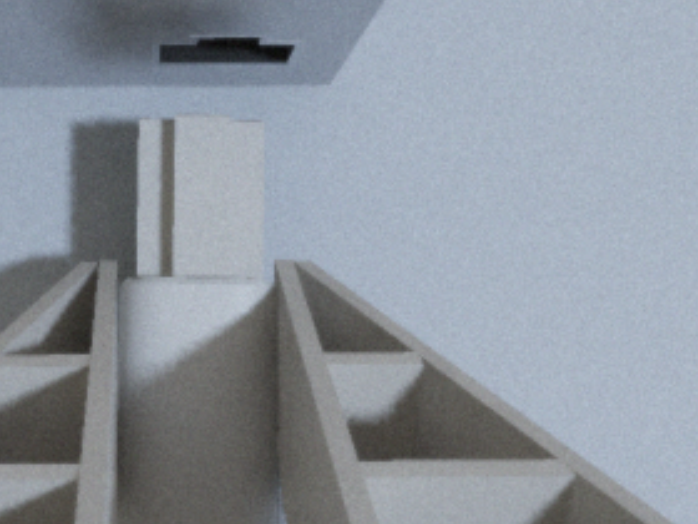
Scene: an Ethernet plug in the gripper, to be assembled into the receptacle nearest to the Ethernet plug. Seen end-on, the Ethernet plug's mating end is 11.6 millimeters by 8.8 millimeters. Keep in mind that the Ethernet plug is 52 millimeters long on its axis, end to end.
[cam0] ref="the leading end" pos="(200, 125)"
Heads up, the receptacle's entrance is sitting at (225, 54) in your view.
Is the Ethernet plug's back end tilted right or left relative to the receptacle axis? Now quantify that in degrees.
Left, 1.3°

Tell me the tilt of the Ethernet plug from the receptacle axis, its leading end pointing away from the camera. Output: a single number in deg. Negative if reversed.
0.0

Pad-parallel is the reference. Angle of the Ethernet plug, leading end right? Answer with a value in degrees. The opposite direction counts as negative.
+1.3

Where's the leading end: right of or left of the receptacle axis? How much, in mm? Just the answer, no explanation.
Left, 2.4 mm

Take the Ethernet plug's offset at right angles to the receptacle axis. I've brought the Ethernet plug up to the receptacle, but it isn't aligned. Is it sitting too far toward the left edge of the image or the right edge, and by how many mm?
The left edge, 2.4 mm

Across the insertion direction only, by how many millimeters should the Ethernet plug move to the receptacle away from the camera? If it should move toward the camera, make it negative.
-4.5 mm

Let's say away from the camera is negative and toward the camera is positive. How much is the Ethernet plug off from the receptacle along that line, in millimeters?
-4.5 mm

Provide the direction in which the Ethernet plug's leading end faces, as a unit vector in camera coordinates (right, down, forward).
[0.02, -1.00, 0.09]

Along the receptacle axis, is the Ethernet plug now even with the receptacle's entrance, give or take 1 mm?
No

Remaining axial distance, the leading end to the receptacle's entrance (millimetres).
5.7 mm

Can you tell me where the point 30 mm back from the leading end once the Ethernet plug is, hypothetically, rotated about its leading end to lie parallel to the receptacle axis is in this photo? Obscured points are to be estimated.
(203, 443)

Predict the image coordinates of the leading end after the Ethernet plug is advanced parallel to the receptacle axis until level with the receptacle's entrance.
(199, 66)

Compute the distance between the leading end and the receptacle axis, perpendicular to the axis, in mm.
5.1 mm
